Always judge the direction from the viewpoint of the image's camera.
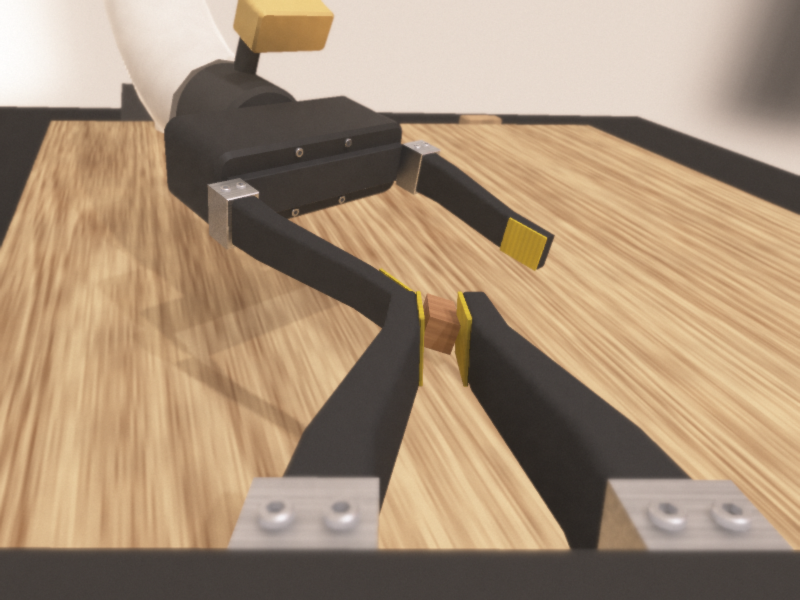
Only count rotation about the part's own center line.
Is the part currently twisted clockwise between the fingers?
Yes
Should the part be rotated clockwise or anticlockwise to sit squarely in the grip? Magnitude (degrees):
16.9° anticlockwise
